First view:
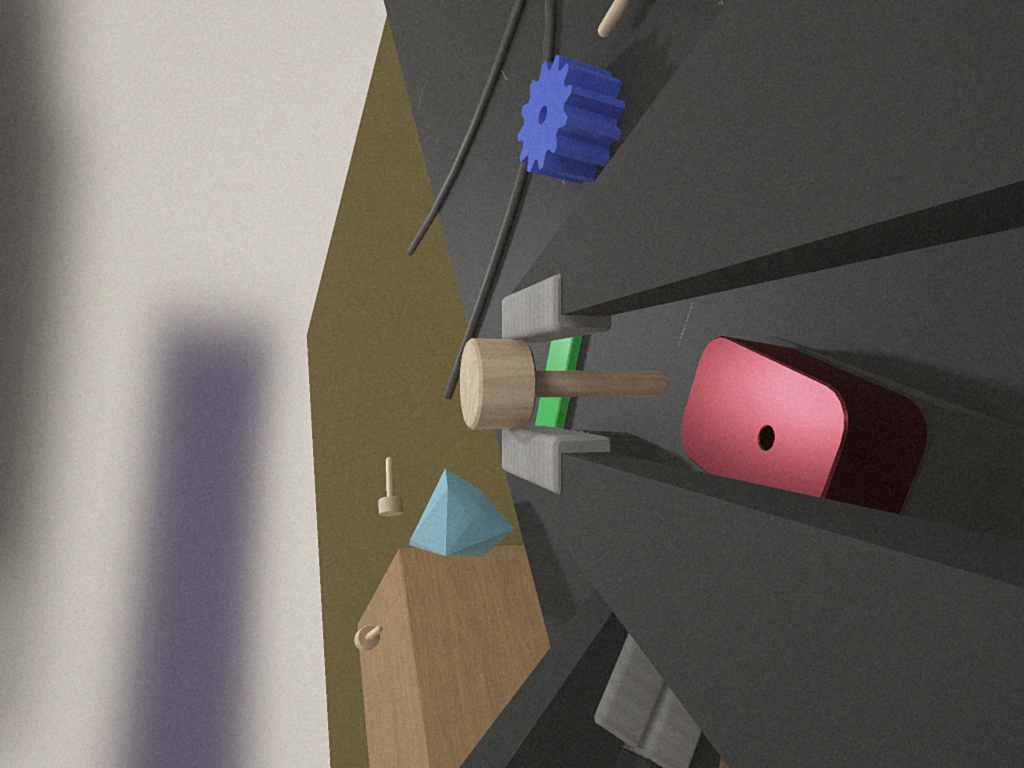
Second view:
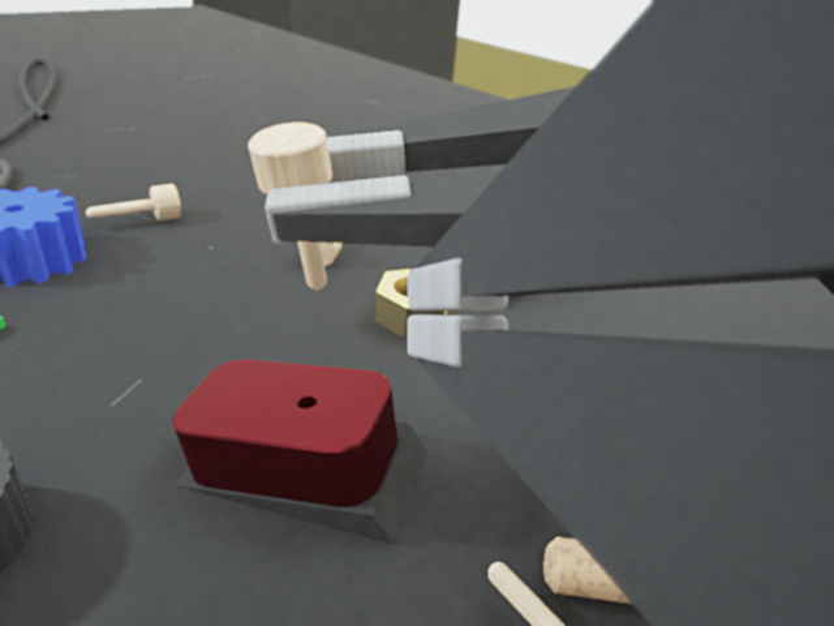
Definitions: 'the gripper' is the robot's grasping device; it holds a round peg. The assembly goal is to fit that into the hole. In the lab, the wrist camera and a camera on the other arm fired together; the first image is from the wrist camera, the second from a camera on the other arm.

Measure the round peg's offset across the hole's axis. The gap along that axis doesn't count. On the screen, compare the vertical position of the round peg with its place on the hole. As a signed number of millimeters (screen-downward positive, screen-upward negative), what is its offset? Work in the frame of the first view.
-7.9 mm
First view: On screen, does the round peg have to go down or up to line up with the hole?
Down
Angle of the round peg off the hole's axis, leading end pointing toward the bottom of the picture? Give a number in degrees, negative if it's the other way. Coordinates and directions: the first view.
-8
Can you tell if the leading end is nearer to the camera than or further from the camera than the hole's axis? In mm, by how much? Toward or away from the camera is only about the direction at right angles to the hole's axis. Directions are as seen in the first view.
6.7 mm nearer
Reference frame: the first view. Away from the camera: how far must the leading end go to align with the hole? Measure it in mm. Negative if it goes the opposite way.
+6.7
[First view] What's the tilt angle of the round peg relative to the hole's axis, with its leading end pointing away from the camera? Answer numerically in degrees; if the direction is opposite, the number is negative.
0
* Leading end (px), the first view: (667, 383)
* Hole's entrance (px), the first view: (766, 437)
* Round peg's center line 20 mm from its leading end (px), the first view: (568, 383)
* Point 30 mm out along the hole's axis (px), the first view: (638, 421)
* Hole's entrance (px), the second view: (307, 401)
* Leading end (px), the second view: (318, 287)
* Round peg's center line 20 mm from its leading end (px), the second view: (303, 216)
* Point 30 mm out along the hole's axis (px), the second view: (285, 301)
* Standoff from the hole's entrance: 28.6 mm
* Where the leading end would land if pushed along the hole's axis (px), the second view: (335, 380)
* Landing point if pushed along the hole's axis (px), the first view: (792, 402)
